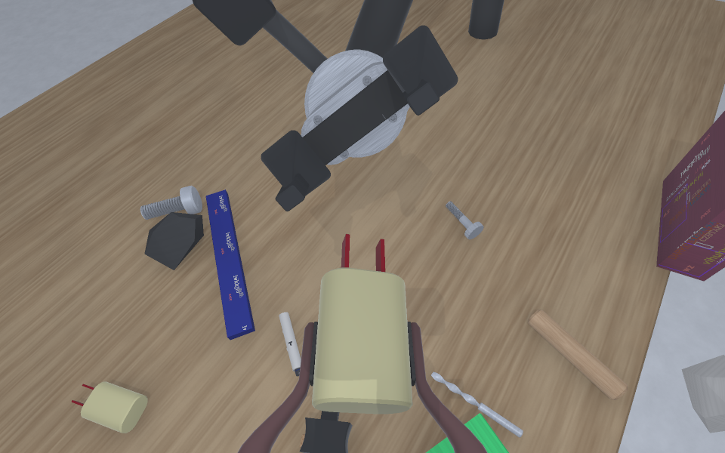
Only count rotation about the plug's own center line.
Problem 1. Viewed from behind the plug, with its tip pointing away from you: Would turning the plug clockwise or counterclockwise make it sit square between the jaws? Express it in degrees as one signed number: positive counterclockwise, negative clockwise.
14
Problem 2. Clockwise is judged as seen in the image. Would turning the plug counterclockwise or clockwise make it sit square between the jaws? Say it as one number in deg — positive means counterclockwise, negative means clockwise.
14
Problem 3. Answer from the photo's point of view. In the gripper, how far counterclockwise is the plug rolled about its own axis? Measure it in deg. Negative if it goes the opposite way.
-14
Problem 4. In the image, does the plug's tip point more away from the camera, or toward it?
Away
